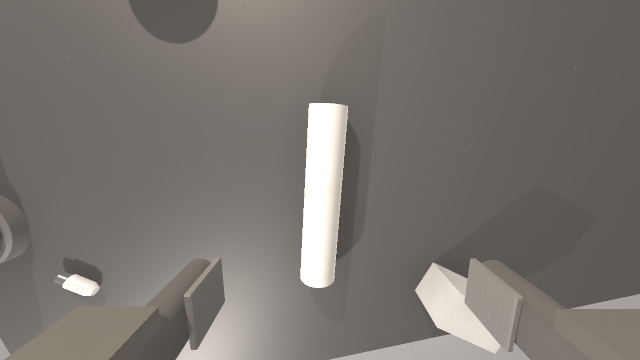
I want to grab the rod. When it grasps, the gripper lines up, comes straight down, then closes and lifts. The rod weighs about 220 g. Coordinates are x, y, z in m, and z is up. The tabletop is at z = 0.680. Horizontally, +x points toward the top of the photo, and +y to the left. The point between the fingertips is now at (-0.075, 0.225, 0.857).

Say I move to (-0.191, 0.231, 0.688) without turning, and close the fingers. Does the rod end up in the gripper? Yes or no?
No

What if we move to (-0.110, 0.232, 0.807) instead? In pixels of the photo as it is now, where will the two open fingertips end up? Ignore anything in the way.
(247, 280) and (403, 281)
